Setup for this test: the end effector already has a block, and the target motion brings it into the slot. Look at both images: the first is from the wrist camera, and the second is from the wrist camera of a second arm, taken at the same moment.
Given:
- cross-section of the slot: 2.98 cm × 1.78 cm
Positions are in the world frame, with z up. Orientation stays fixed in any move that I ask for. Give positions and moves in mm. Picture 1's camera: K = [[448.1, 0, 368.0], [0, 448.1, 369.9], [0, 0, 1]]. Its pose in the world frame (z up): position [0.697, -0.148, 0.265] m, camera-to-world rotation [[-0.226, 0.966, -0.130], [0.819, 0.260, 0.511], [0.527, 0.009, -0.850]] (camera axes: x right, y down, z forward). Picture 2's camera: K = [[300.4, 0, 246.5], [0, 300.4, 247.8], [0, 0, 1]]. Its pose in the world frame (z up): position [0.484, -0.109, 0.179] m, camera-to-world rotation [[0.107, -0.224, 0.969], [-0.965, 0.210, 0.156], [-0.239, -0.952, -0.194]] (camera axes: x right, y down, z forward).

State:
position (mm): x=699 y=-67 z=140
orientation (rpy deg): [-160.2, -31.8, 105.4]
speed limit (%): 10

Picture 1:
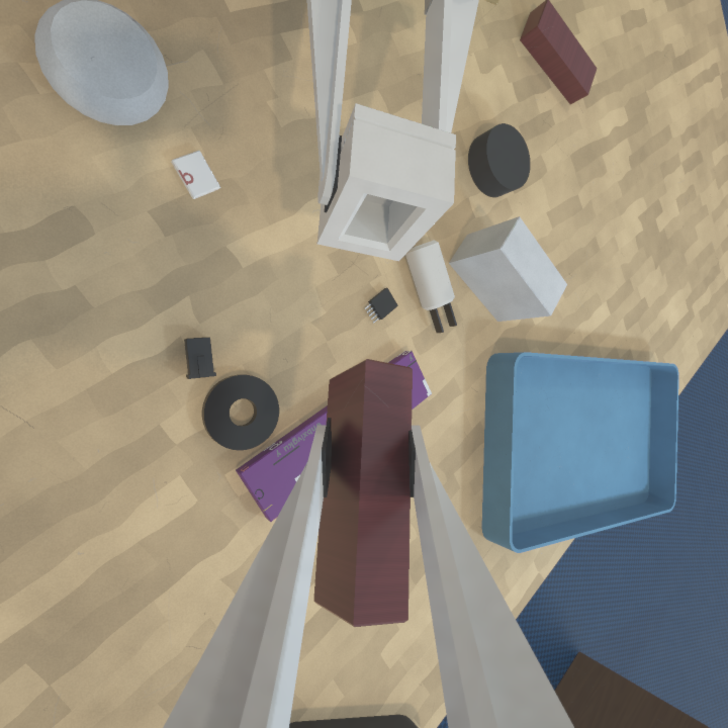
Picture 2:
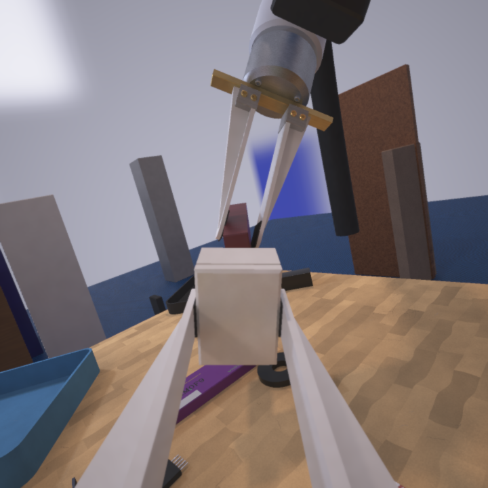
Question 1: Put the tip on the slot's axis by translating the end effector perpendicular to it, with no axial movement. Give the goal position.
x=699 y=-67 z=140
